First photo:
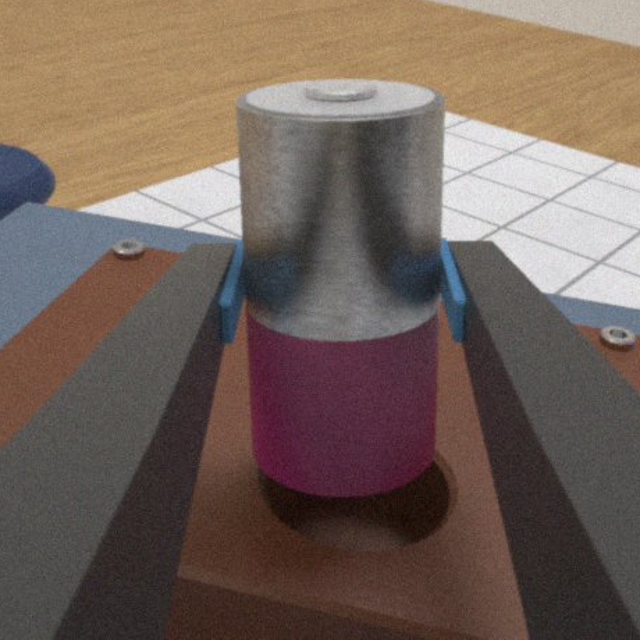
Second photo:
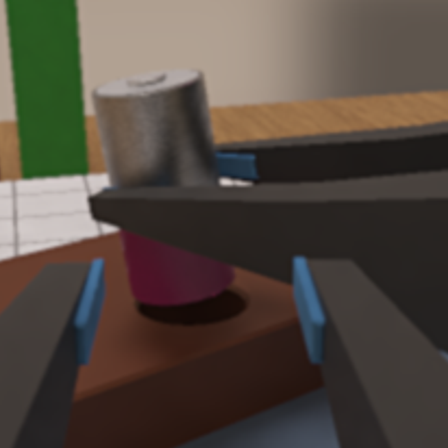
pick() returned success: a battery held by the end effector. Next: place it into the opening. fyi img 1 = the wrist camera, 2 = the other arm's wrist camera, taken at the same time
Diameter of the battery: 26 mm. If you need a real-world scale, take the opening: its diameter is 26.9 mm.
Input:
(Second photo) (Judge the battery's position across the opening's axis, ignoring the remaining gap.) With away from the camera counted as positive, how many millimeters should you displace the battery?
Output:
1.5 mm
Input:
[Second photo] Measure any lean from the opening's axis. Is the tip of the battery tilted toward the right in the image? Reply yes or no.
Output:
yes
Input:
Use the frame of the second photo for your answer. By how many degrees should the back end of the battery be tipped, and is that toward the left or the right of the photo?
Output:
8°, toward the right.
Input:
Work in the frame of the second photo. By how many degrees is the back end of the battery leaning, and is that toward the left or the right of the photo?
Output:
8°, toward the left.
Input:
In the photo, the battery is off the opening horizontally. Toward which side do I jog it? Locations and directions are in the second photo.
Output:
The right side
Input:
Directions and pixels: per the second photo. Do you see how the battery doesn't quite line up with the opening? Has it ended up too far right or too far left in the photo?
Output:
It's ended up too far left.
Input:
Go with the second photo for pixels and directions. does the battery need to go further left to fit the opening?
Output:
no
